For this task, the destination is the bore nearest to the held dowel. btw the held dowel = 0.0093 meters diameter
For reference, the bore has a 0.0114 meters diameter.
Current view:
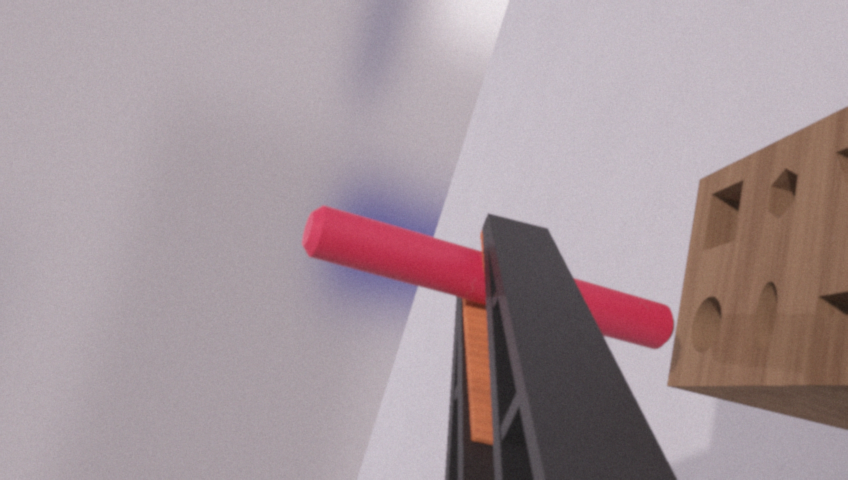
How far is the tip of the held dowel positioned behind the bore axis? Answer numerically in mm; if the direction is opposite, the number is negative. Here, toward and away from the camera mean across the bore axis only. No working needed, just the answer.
2

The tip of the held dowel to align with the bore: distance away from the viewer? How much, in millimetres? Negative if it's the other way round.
-2

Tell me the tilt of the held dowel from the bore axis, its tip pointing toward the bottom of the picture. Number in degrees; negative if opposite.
1.3

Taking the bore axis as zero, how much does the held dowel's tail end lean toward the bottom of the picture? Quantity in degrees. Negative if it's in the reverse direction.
-1.3

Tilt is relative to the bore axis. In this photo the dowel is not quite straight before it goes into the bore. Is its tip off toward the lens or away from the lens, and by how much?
Away from the lens, 10.4°
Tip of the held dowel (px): (664, 328)
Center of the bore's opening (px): (706, 324)
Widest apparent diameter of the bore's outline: 58 px
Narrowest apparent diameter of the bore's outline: 27 px
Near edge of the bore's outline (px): (719, 327)
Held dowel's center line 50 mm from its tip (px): (435, 264)
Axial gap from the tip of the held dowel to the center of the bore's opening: 7 mm
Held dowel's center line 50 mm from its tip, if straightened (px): (423, 267)
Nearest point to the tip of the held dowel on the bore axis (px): (672, 315)
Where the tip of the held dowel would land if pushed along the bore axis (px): (698, 336)
